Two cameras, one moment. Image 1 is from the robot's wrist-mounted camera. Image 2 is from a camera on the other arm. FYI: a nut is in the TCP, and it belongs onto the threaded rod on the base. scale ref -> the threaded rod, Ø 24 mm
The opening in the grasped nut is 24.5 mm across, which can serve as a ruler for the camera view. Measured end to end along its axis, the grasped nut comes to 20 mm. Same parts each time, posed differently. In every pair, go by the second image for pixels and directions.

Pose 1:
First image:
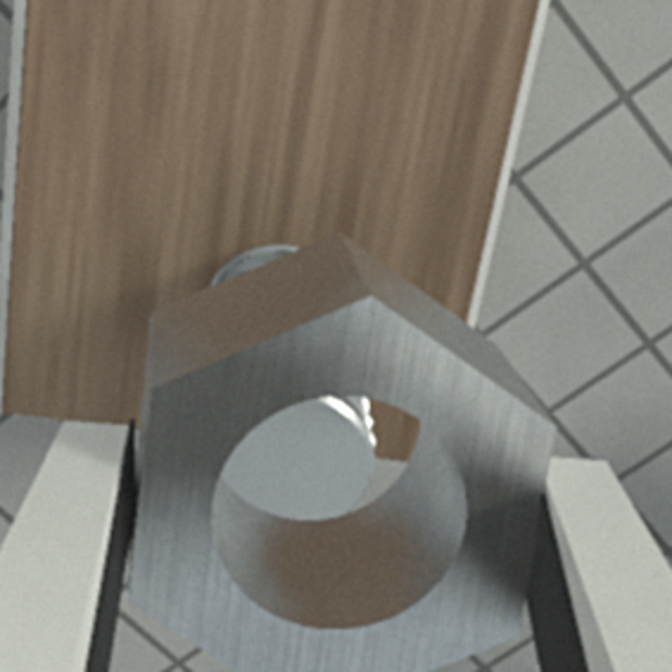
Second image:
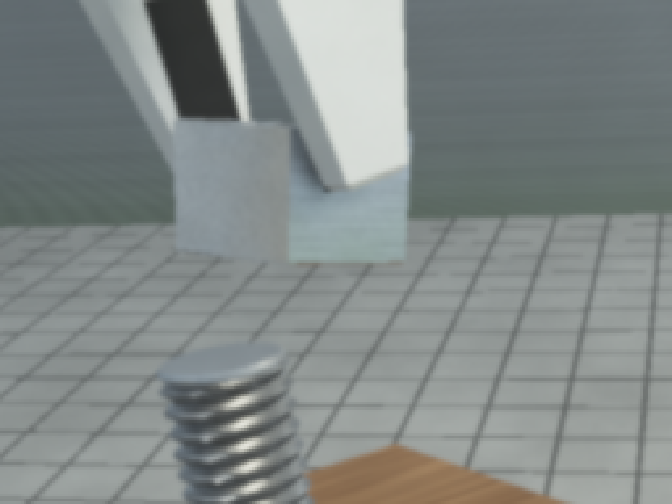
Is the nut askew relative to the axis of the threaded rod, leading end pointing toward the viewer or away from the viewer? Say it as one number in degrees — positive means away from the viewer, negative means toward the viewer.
-2

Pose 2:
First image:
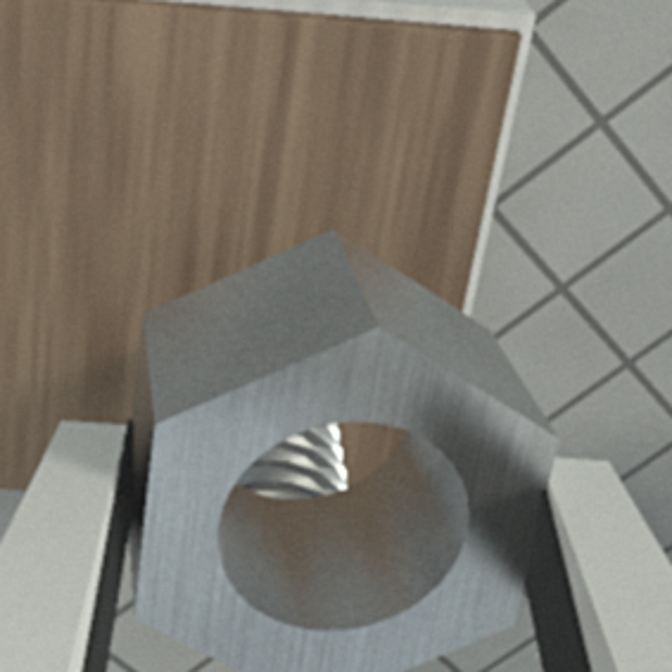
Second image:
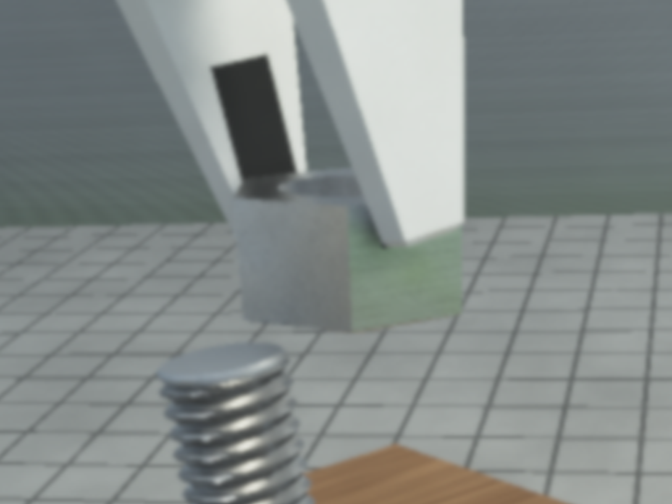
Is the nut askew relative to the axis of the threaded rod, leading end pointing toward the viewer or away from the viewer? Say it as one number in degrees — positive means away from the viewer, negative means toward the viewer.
3

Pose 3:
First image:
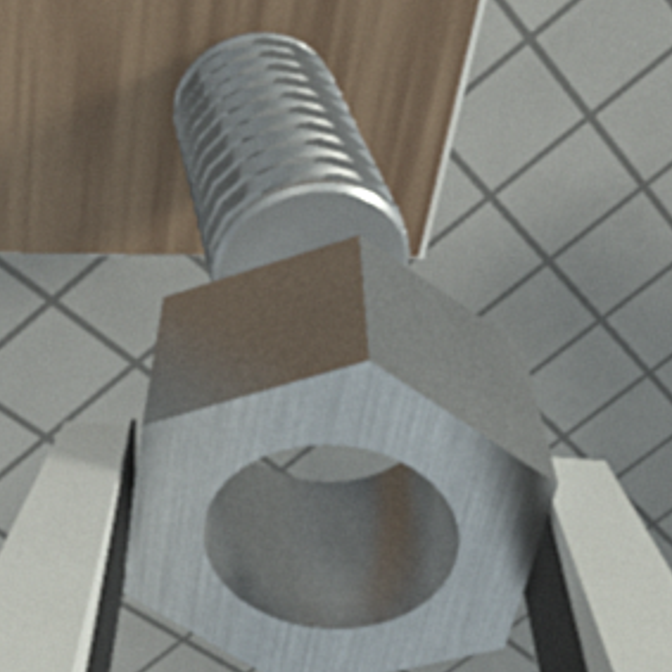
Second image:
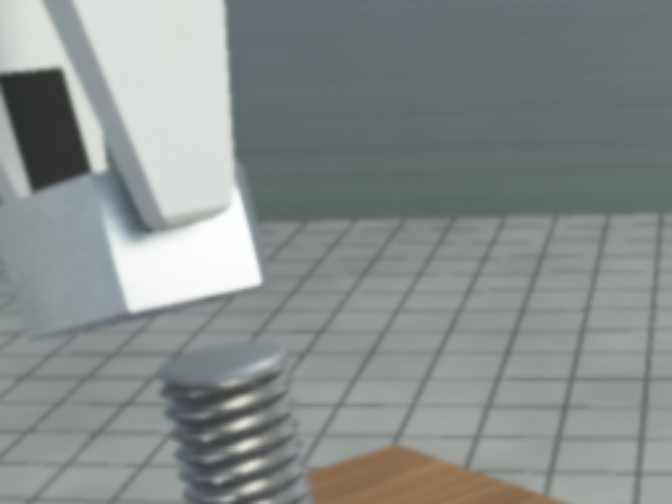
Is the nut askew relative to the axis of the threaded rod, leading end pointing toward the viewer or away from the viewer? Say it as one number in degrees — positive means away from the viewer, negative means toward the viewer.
-11
